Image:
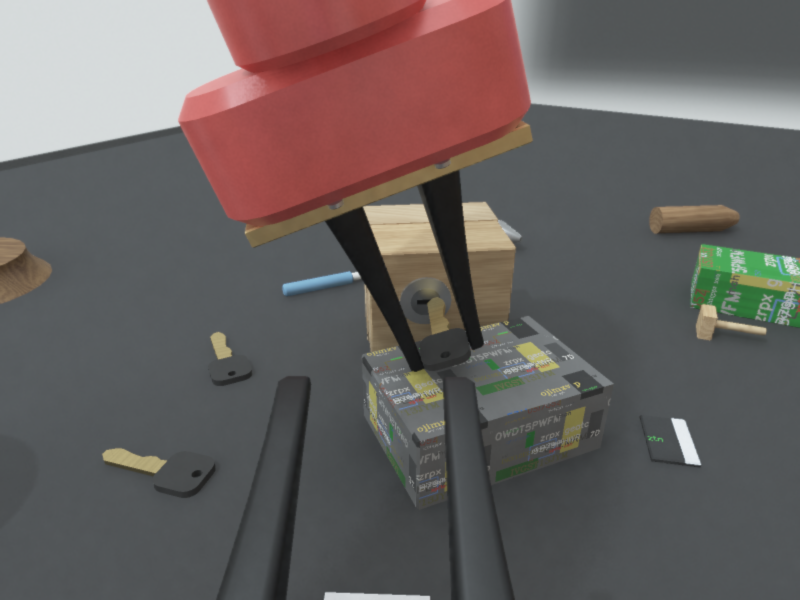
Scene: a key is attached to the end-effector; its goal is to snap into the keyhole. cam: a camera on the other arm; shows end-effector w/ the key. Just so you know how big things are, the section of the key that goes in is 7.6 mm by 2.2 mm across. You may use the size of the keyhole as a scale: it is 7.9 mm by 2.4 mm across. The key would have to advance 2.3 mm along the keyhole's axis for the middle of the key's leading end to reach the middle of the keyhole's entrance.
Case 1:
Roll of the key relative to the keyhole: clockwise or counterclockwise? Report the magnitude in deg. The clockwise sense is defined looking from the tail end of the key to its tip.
counterclockwise, 18.1 degrees
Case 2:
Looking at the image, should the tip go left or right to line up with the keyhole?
left
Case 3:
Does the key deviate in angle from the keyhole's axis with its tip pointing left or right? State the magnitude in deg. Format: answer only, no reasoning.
right, 3.8 degrees
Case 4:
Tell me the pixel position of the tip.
(435, 299)
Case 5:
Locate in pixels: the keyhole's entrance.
(425, 301)
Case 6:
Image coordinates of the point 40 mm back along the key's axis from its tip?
(445, 353)
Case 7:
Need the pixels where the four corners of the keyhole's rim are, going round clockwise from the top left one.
(417, 299), (434, 299), (434, 303), (417, 304)
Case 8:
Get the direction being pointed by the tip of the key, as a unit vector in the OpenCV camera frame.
[-0.04, -0.52, 0.85]
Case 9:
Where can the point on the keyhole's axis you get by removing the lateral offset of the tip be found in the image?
(426, 304)
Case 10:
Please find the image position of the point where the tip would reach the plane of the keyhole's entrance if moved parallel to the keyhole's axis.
(434, 297)
